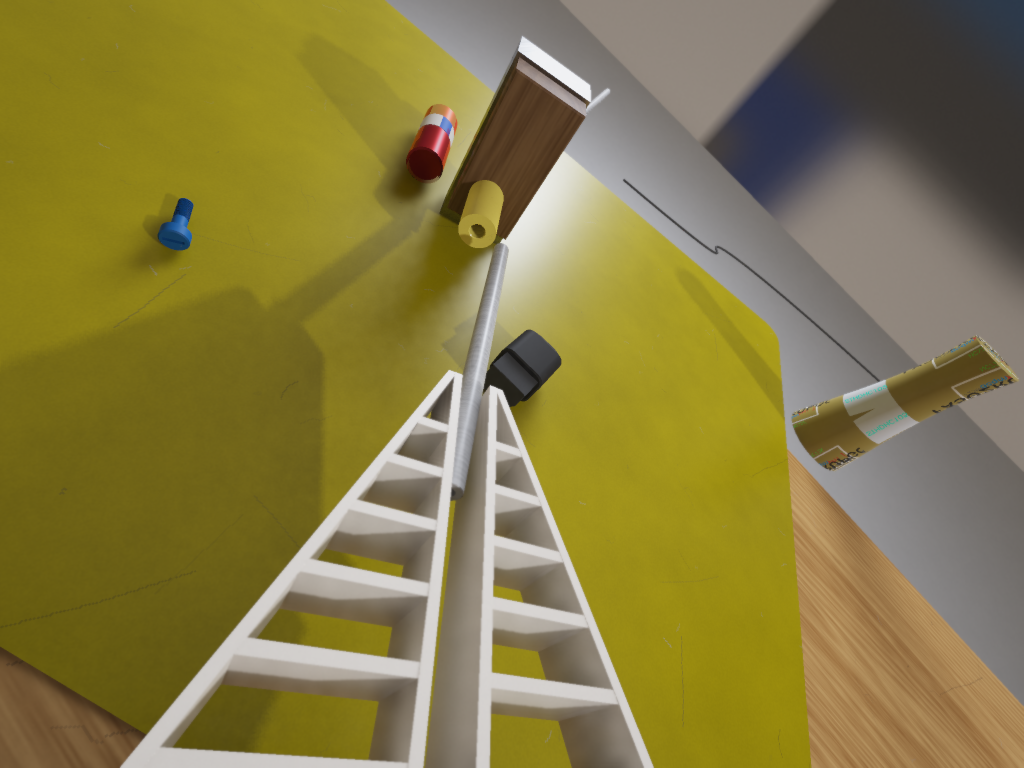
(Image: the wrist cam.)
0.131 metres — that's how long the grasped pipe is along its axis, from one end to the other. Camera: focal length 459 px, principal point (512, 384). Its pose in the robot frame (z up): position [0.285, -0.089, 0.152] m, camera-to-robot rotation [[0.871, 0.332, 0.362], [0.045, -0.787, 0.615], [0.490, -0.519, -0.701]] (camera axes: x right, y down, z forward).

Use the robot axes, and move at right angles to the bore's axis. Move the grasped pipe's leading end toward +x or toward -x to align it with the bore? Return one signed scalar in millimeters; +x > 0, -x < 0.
-12
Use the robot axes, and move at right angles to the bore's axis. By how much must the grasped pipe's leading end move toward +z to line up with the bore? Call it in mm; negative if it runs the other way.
-5
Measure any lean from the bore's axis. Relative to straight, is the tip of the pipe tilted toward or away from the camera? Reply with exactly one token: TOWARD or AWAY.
AWAY
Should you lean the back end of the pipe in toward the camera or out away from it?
away
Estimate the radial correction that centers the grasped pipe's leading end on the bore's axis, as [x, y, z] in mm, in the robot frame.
[-11.6, 0.7, -4.7]
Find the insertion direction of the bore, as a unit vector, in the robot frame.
[0.06, 1.00, 0.00]
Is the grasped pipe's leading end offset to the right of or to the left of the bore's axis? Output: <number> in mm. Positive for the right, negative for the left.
12
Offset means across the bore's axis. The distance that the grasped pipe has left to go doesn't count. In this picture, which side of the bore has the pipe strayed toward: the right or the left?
It has strayed toward the right.
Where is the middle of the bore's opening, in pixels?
(477, 231)
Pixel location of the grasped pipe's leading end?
(501, 250)
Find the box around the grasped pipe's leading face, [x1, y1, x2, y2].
[493, 243, 508, 257]
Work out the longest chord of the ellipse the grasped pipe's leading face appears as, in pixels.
16
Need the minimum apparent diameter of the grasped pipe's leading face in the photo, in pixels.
14
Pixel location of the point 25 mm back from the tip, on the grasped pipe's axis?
(495, 276)
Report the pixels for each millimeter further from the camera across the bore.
1.9
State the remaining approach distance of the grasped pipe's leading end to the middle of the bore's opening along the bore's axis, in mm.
11 mm
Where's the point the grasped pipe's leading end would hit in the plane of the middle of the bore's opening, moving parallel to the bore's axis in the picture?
(503, 236)
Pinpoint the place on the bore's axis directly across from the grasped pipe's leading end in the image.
(473, 245)
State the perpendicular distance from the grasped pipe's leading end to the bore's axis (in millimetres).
13
